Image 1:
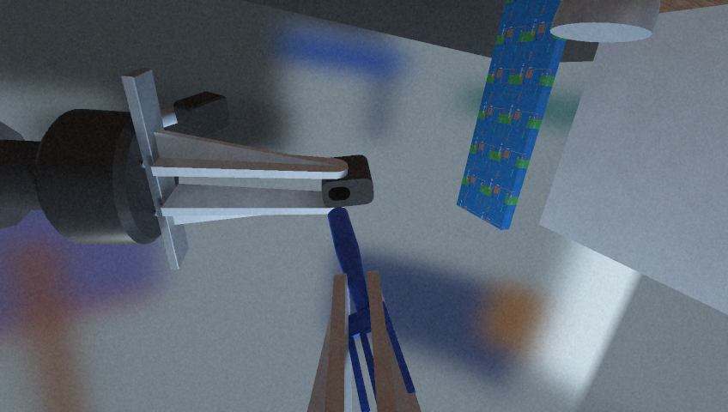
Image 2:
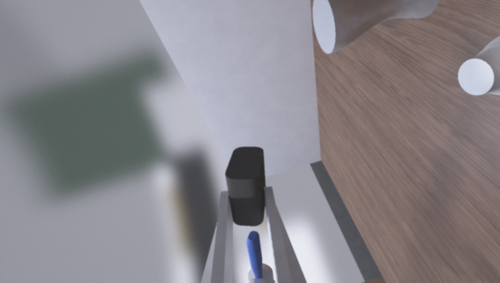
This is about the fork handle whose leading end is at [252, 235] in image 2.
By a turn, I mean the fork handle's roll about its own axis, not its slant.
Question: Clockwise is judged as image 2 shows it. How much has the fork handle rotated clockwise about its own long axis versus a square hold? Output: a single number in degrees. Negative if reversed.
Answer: 14
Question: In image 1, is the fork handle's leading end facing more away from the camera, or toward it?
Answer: away
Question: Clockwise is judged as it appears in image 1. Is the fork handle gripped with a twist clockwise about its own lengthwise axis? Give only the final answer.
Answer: no
